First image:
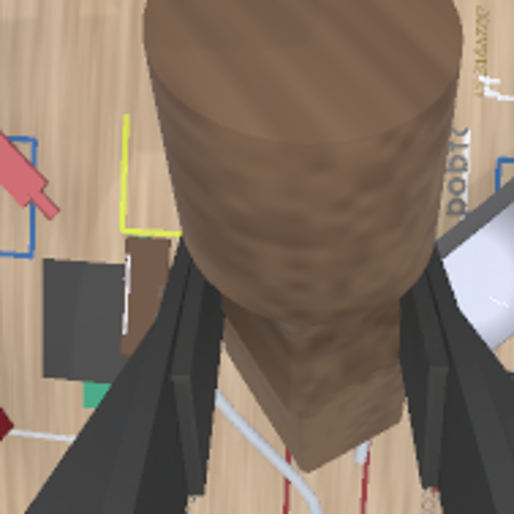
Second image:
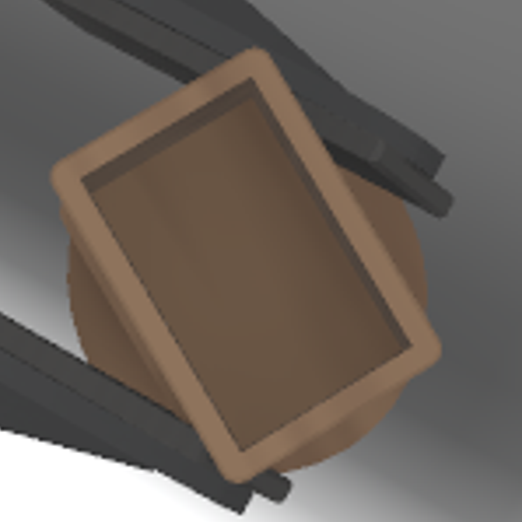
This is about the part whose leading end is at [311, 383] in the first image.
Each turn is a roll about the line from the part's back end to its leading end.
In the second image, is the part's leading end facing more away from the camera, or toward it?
toward
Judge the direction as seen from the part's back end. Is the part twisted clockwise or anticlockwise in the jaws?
anticlockwise
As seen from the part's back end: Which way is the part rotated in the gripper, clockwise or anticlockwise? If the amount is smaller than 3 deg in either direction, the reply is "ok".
anticlockwise
